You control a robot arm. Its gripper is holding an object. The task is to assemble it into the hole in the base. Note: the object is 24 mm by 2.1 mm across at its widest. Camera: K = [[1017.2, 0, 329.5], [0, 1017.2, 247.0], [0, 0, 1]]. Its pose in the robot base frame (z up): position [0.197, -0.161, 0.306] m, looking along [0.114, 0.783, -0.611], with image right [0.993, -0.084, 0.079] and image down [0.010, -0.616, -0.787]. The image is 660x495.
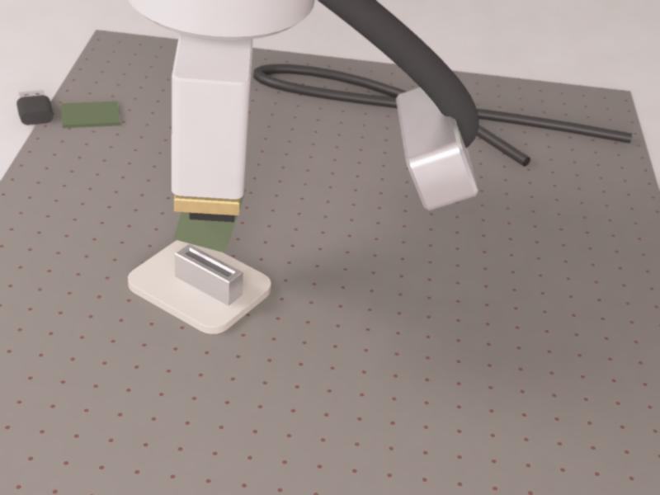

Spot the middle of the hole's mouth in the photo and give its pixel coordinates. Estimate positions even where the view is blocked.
(208, 262)
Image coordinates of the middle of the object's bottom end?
(199, 245)
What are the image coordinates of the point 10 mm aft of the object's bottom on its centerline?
(205, 226)
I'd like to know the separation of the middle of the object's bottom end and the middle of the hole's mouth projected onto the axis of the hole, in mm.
5.8 mm
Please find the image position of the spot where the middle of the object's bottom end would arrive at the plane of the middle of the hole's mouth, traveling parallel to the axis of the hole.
(199, 255)
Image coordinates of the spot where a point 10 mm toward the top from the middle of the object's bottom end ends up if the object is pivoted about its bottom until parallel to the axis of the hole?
(199, 227)
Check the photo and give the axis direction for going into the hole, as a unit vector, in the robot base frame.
[0.00, 0.00, -1.00]
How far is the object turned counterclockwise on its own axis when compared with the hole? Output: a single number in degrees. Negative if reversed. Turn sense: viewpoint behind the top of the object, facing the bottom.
37
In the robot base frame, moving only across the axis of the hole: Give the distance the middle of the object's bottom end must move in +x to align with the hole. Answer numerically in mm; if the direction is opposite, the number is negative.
4.2
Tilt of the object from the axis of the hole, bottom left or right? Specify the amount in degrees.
left, 16°
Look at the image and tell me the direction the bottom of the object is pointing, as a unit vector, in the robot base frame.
[-0.27, -0.19, -0.94]
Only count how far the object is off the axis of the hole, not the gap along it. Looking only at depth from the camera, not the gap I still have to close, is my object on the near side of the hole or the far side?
It's on the far side.
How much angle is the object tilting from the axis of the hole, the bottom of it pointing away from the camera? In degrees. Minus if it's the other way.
-11
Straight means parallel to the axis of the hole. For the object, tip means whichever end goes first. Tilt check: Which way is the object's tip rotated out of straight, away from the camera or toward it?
The tip is rotated 11° toward the camera.
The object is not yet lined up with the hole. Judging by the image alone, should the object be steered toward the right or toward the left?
Toward the right
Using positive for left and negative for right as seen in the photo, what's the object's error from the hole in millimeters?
+4.1 mm
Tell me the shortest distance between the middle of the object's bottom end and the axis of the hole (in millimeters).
6.4 mm
